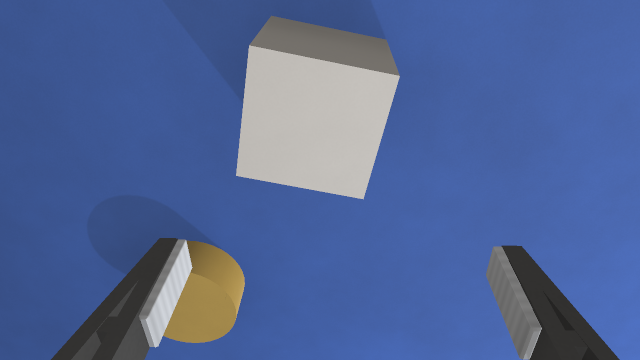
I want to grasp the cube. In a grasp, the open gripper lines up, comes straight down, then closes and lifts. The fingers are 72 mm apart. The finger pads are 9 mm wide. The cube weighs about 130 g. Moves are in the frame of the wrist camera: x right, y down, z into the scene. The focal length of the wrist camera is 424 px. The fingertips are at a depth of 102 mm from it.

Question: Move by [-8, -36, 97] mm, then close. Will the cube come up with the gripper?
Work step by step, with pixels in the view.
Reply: Open fingertips: [235, 141] and [389, 143]
Their height above the table: 20 mm
Way in: clear.
The fingers overlap it by 33 mm from their tips.
Width at the pads: 54 mm
Once gripped, the pads press on it about 5° from head-on.
Weight: about 130 g
Center of mass: [315, 103], 24 mm horizontally from the middle of where it's gripped
The pads can hold that.
Answer: Yes.

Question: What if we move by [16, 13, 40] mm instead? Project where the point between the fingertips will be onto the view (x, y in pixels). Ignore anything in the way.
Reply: [379, 275]

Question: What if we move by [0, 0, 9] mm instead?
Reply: [335, 249]

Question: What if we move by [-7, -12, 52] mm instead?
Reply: [310, 197]

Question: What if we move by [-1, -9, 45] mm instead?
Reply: [329, 207]
